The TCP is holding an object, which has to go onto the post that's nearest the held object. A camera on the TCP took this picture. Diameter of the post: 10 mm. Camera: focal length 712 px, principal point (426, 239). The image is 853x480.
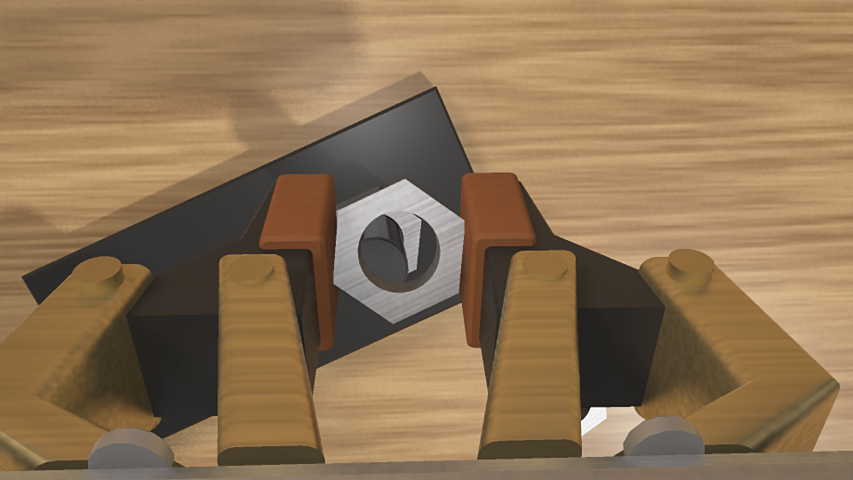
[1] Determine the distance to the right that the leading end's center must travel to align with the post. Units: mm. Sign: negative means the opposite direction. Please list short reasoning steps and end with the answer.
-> Leading end at (398, 245), post at (376, 269)
Gap along the axis ≈ 9.1 mm
Pushed straight on, it lands at (396, 233)
Its miss has a component of 20.6 px to the right
Scale that way ≈ 6.61 px/mm
Offset = 20.6 / 6.61 = 3.1 mm
=> -3.1
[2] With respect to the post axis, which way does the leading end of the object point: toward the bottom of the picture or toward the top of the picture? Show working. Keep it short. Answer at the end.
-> Leading end at (398, 245)
10 mm back along its center line: (399, 253)
If it were straight, that would be at (402, 261)
The difference has a component of 8.0 px toward the top of the picture
At about 7.84 px/mm, that's 8.0 / 7.84 = 1.0 mm
Its tail end leans asin(1.0 / 10) = 6° that way, so its leading end points toward the bottom of the picture
=> down
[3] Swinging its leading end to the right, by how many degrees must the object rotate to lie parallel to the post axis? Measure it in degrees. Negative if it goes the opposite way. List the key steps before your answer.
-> Leading end at (398, 245)
10 mm back along its center line: (399, 253)
If it were straight, that would be at (402, 261)
The difference has a component of 3.1 px to the left
At about 8.03 px/mm, that's 3.1 / 8.03 = 0.4 mm
Its tail end leans asin(0.4 / 10) = 2° that way, so its leading end points to the right
=> -2
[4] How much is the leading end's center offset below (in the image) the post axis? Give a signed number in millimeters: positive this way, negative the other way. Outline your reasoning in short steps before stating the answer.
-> Leading end at (398, 245), post at (376, 269)
Gap along the axis ≈ 9.1 mm
Pushed straight on, it lands at (396, 233)
Its miss has a component of 35.7 px toward the top of the picture
Scale that way ≈ 6.46 px/mm
Offset = 35.7 / 6.46 = 5.5 mm
=> -5.5
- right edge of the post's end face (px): (407, 268)
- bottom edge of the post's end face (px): (376, 299)
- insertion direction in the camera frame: [-0.08, -0.19, 0.98]
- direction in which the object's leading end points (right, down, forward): [-0.04, -0.09, 0.99]
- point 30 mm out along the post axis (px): (378, 332)
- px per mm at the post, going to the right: 6.6
